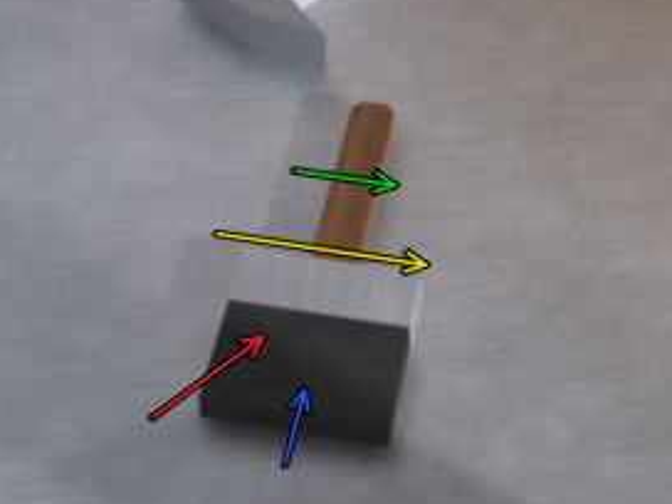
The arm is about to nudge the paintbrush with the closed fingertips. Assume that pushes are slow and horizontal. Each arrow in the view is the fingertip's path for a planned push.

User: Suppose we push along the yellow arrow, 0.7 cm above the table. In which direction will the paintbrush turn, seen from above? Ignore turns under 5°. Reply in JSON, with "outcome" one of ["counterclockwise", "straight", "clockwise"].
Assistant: {"outcome": "clockwise"}
